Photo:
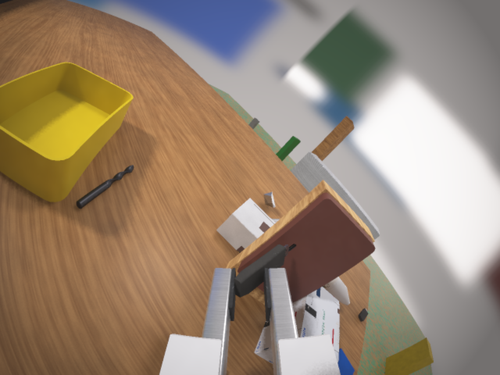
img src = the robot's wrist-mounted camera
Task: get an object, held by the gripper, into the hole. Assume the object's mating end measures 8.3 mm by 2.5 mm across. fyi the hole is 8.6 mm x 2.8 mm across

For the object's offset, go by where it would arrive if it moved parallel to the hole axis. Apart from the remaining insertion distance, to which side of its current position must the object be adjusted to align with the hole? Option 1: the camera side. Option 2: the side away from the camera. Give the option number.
2
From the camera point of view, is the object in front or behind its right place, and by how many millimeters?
In front, 3.4 mm
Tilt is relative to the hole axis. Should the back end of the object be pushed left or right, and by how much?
Right, 27°
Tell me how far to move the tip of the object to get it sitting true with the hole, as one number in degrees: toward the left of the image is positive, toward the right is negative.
27°
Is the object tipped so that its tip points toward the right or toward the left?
Its tip points toward the right.
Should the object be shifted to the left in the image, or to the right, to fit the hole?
It should be shifted to the right.
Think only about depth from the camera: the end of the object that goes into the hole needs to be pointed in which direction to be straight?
Toward the camera
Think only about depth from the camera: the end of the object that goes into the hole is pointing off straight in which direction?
Away from the camera
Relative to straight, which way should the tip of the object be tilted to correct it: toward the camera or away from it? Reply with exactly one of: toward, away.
toward
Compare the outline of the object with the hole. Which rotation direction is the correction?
Clockwise
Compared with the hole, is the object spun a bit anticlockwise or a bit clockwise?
anticlockwise
